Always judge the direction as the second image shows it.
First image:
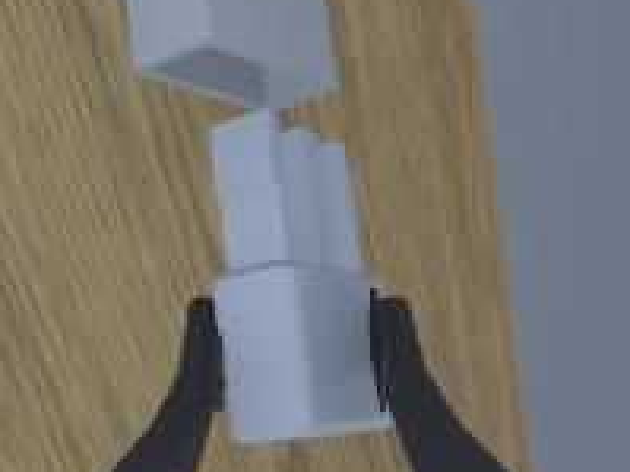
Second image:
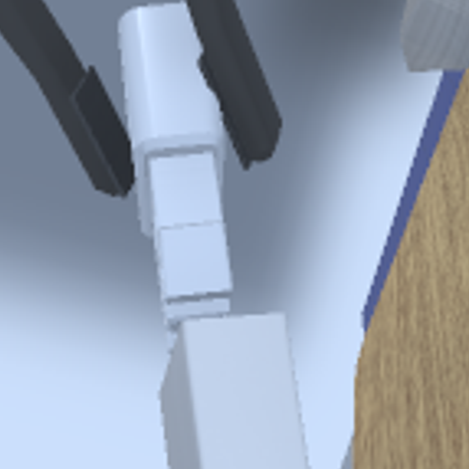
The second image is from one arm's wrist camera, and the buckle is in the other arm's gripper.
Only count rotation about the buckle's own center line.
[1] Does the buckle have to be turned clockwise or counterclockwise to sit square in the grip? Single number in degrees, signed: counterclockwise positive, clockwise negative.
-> 29
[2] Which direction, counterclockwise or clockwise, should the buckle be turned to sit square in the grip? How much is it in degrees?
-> Counterclockwise, 29°
